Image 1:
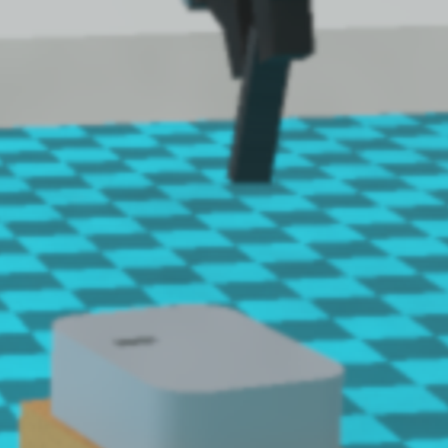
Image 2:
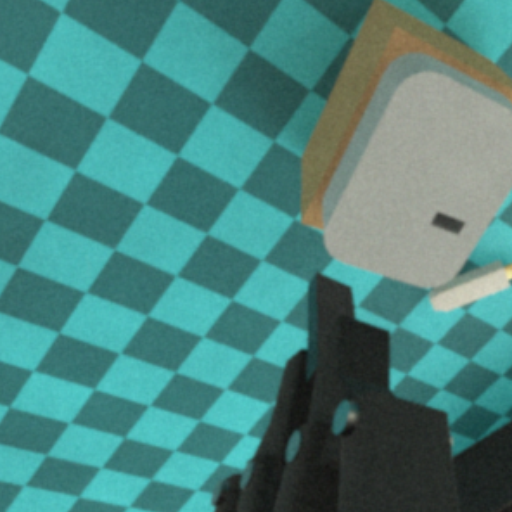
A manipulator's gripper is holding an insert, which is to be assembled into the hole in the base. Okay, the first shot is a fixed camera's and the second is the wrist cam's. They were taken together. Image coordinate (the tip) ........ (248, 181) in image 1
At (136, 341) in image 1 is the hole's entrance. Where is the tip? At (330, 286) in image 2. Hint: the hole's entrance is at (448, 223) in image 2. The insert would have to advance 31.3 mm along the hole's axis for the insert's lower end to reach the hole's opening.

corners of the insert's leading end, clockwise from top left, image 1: (225, 178), (264, 178), (271, 184), (232, 183)
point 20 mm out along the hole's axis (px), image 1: (138, 254)
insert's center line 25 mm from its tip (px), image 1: (265, 76)
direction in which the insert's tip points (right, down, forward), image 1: [-0.09, 0.94, 0.34]
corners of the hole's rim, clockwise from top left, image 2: (437, 211), (465, 222), (458, 234), (430, 224)
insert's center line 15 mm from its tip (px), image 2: (332, 319)
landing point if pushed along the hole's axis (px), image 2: (326, 221)
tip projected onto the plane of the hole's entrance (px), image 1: (243, 312)

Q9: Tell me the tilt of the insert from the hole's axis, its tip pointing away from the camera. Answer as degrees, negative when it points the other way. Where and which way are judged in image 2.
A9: +8

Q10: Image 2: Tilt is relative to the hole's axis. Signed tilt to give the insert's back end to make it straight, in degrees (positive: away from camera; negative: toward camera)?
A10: +8°

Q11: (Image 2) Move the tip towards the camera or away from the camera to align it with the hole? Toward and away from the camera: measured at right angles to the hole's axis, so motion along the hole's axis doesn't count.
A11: away

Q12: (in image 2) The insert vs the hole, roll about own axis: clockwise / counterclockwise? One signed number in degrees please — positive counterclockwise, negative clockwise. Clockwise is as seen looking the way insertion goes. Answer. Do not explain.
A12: -6

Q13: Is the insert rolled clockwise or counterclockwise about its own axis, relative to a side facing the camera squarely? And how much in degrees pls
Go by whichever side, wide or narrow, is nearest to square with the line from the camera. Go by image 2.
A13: clockwise, 31°

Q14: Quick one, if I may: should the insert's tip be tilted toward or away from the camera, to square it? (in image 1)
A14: Toward

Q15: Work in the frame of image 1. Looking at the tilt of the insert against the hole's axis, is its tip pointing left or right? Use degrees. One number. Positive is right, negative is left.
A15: -6
